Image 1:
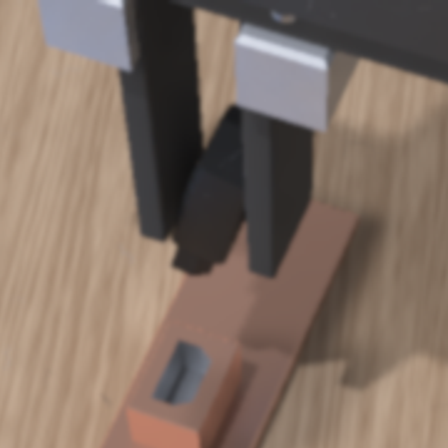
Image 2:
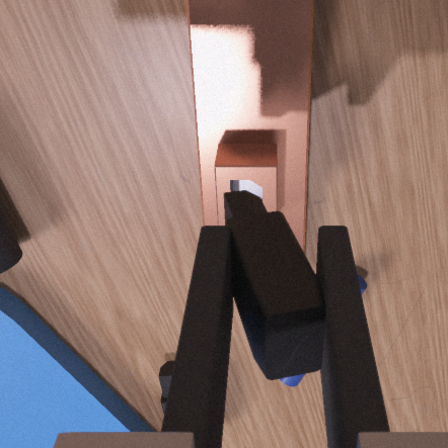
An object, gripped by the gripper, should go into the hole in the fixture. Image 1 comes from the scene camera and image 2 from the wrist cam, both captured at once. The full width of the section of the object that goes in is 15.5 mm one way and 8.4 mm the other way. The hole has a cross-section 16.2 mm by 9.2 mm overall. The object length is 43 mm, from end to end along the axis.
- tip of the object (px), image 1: [202, 245]
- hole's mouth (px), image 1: [183, 374]
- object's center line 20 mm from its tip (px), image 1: [219, 202]
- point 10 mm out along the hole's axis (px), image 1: [180, 352]
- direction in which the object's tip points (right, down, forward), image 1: [-0.17, 0.24, 0.96]
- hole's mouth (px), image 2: [246, 205]
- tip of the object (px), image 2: [242, 219]
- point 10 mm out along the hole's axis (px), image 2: [245, 222]
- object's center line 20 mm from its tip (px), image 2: [263, 269]
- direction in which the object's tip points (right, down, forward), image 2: [-0.26, -0.59, 0.77]
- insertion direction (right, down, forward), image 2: [0.00, -0.57, 0.82]
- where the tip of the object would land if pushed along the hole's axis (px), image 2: [247, 160]
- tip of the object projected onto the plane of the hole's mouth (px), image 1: [208, 325]

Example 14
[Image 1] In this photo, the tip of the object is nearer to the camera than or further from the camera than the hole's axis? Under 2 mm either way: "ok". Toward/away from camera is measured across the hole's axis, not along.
further

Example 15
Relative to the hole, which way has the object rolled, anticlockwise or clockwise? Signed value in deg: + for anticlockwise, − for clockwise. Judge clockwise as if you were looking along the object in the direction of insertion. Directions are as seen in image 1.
0

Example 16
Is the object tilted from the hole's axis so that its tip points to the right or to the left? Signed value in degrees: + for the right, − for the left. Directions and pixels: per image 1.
-12

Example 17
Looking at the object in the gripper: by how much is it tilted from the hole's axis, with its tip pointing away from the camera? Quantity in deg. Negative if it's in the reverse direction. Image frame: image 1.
9

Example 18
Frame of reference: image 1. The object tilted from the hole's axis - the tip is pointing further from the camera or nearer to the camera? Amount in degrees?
9 degrees further
